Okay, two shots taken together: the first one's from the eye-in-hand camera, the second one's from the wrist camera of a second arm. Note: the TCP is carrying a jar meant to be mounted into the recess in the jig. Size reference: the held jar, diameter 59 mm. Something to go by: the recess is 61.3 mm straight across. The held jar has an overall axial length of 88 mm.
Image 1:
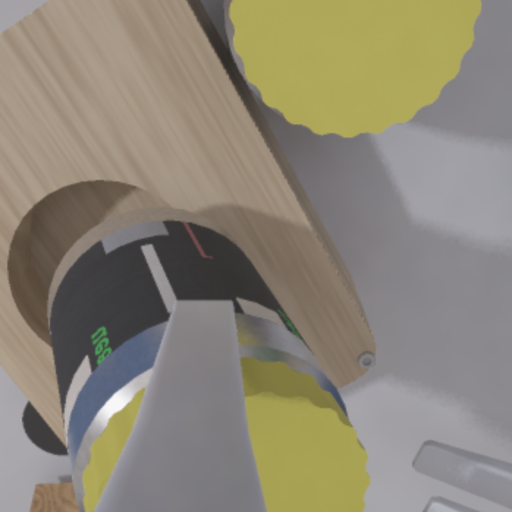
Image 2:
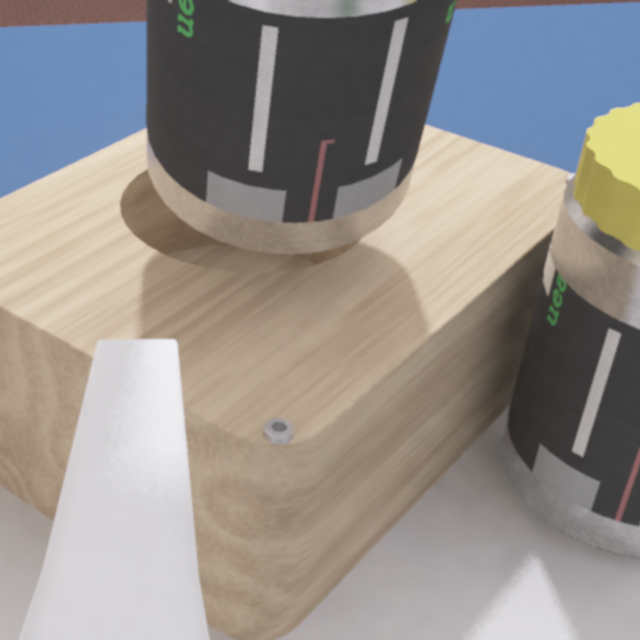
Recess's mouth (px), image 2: (244, 205)
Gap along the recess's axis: 19.4 mm
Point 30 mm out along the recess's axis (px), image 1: (91, 318)
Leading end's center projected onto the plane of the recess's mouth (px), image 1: (159, 278)

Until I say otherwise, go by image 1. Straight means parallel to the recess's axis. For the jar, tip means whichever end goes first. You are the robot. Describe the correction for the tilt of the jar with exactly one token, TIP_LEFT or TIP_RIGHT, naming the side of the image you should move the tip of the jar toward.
TIP_RIGHT

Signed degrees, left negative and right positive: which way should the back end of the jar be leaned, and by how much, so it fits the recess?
-17°
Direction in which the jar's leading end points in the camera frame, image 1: [-0.26, -0.52, 0.81]
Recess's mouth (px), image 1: (107, 279)
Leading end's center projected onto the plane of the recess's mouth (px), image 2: (271, 237)
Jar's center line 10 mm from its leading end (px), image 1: (159, 319)
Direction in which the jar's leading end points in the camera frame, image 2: [-0.02, 0.62, 0.78]
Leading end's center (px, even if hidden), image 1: (153, 303)

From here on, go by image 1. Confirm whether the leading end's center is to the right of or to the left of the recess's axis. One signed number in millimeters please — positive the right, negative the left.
+14.8
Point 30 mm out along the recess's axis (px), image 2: (252, 91)
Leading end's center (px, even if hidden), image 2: (277, 162)

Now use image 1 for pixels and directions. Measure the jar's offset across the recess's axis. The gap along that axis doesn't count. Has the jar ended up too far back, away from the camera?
No

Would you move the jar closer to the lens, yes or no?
No

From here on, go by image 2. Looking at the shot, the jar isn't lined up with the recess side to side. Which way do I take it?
Left

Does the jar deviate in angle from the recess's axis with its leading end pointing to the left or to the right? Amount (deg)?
2° left

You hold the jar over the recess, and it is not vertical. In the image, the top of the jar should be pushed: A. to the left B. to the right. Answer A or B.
A
